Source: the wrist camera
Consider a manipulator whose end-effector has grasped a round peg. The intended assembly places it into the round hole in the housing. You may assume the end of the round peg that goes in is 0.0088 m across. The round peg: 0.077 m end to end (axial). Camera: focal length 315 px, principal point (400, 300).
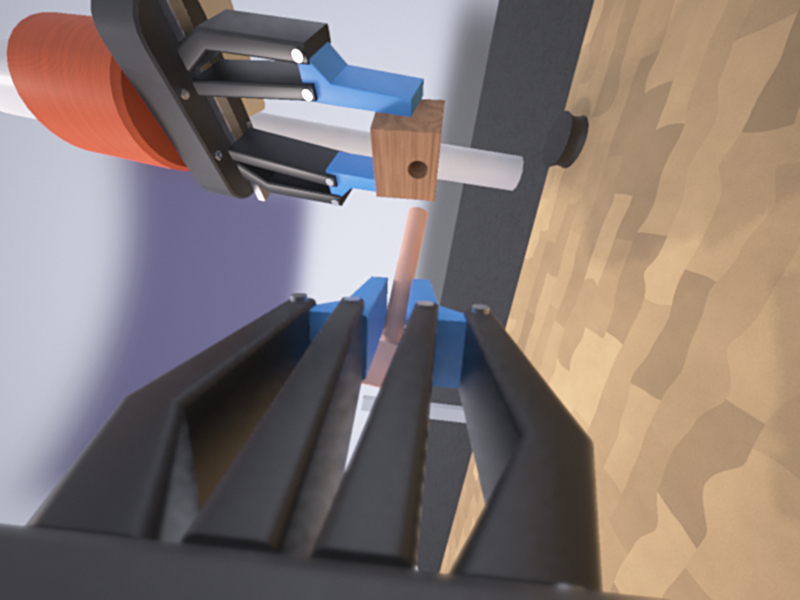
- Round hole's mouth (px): (417, 170)
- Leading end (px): (418, 211)
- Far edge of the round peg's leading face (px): (417, 215)
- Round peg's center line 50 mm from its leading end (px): (395, 321)
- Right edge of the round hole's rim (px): (428, 171)
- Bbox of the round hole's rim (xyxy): [407, 160, 428, 178]
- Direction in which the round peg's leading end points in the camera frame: [0.20, -0.96, 0.17]
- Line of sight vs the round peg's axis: 64 deg
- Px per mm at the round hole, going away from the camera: 1.8
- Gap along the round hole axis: 24.4 mm
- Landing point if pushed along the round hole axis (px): (423, 176)
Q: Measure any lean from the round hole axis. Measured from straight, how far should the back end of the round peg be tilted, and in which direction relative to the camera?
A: 22°, toward the camera
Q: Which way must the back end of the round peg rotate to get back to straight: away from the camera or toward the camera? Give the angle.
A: Toward the camera, 22°
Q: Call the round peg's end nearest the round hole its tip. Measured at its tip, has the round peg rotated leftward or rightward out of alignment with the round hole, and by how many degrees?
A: Rightward, 3°
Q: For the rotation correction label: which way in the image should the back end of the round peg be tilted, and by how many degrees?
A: Right, 3°
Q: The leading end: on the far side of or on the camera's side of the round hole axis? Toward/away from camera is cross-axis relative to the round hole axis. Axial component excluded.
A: Far side
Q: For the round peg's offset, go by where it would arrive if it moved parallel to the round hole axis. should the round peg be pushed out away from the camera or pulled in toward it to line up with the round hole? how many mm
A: pulled in toward the camera, 3.1 mm
